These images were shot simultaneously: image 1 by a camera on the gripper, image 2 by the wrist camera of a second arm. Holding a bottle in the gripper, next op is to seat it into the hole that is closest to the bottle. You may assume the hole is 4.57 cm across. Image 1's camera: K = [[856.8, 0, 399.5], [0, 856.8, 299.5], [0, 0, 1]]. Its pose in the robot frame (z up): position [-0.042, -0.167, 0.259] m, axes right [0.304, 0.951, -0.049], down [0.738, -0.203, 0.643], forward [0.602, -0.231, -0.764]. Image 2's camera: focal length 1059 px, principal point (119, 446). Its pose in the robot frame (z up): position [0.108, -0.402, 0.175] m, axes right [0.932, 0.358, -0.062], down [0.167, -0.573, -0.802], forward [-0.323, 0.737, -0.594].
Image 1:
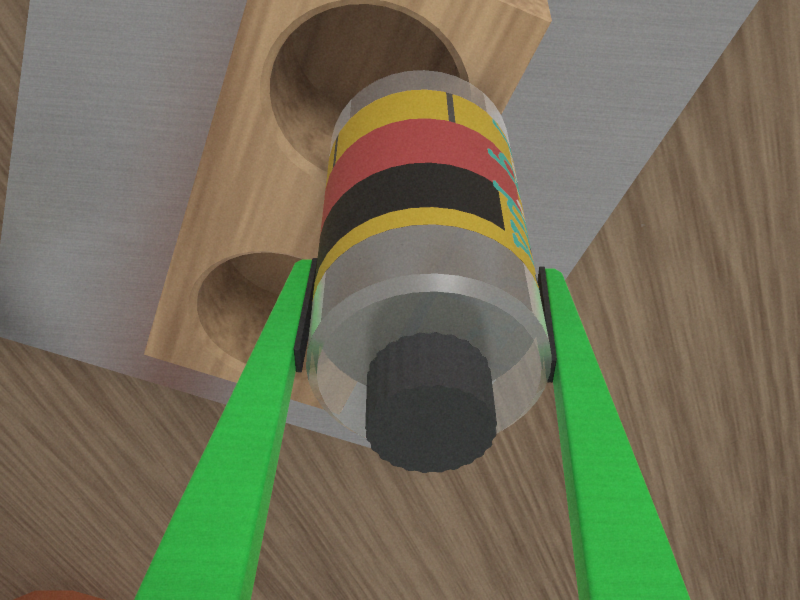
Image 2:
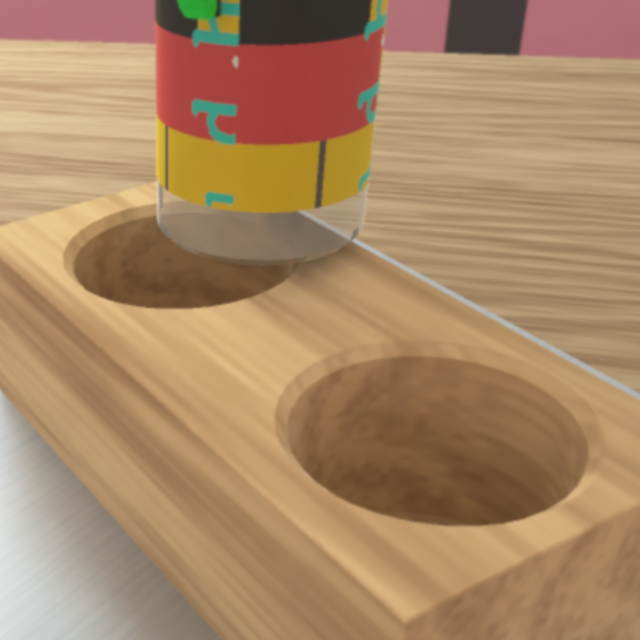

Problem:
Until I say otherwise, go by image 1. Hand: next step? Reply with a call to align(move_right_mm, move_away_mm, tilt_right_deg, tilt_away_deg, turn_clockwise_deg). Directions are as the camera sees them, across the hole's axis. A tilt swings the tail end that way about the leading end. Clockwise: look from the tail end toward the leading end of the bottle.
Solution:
align(-14.0, -9.0, -3, 0, 0)
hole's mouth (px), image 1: (365, 103)
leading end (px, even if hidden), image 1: (419, 149)
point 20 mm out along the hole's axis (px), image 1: (357, 146)
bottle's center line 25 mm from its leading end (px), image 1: (421, 207)
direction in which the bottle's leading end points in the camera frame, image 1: [0.00, -0.64, 0.76]
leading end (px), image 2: (259, 226)
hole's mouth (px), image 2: (182, 250)
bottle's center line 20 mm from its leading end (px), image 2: (263, 131)
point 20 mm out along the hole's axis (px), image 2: (179, 157)
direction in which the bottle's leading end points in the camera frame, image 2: [0.03, 0.83, 0.56]
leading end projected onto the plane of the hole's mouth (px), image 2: (259, 238)
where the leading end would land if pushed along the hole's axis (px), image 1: (419, 143)
